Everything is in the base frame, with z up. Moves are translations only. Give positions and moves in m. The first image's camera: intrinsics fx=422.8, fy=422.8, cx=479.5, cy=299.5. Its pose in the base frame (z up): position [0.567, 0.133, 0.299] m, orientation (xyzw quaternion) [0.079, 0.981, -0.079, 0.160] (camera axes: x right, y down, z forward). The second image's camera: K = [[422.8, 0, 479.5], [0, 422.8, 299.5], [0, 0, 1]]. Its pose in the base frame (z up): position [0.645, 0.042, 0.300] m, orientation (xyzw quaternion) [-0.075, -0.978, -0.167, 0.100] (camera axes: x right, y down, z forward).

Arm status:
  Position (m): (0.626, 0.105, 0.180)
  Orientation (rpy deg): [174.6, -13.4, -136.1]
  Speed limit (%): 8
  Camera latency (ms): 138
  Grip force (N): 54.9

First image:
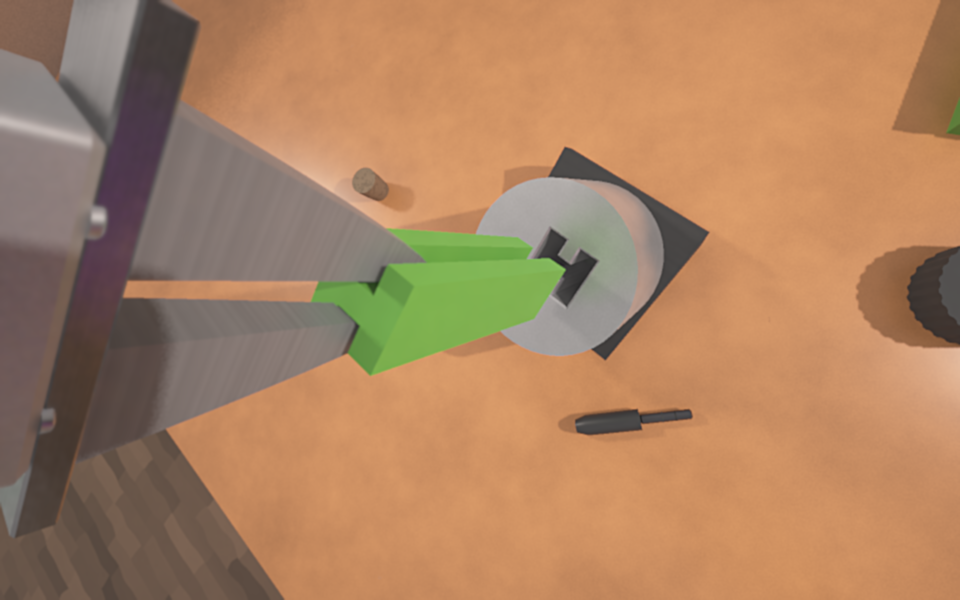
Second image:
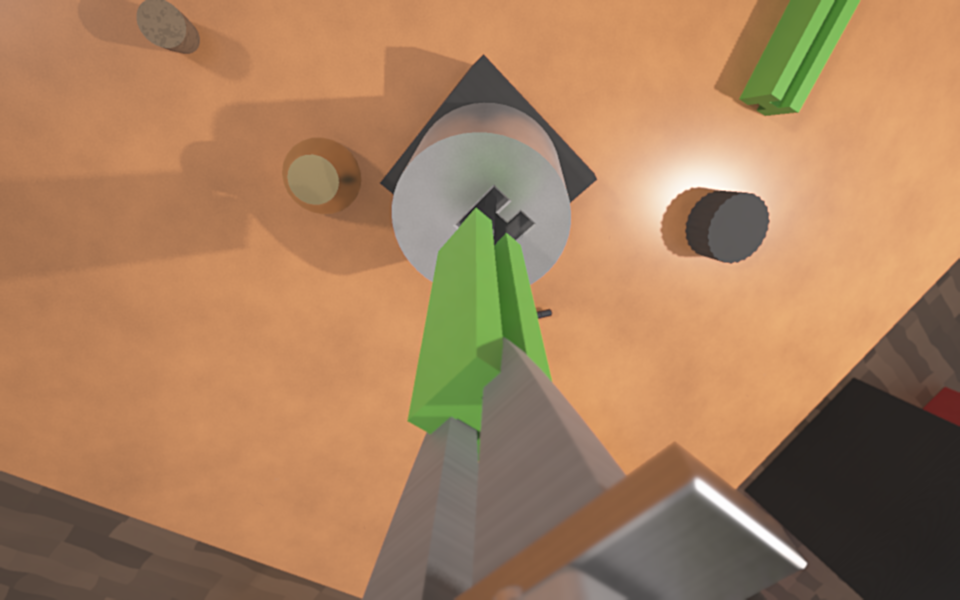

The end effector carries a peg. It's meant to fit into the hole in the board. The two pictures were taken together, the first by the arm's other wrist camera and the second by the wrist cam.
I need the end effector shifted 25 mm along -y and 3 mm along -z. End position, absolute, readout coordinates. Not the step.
(0.626, 0.080, 0.177)

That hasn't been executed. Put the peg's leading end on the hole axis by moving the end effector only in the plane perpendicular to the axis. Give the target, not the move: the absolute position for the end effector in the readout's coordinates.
(0.620, 0.105, 0.182)
